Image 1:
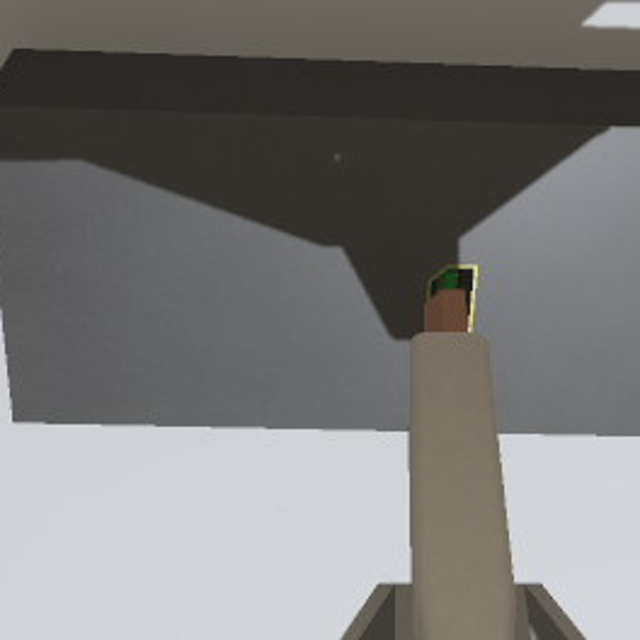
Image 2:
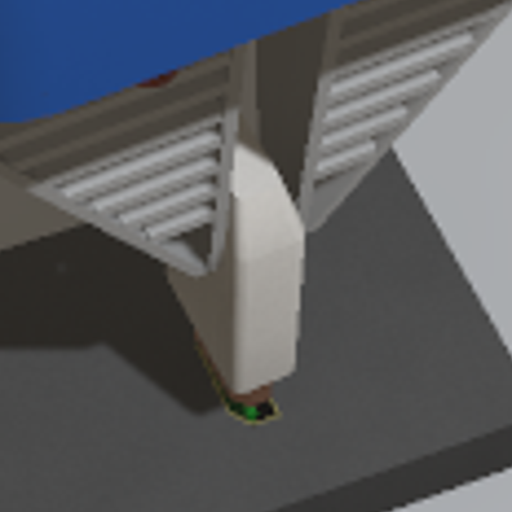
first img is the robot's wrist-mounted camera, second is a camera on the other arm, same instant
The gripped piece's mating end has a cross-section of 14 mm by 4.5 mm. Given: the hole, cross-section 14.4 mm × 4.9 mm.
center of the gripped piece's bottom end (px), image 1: [443, 335]
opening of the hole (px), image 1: [448, 315]
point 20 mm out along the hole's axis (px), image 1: [462, 458]
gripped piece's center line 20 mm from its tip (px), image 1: [452, 486]
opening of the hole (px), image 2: [234, 373]
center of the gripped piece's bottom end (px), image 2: [228, 360]
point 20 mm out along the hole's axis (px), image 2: [240, 283]
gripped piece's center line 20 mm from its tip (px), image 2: [231, 270]
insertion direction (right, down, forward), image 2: [0.00, 0.54, 0.84]
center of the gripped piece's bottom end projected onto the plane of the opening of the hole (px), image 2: [227, 374]
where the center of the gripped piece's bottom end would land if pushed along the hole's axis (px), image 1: [441, 314]
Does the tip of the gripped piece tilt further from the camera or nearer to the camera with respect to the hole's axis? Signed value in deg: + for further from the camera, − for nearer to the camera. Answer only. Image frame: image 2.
0.6
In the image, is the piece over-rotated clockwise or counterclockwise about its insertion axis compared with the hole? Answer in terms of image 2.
counterclockwise
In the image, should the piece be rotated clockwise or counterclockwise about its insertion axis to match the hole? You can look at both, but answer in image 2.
clockwise
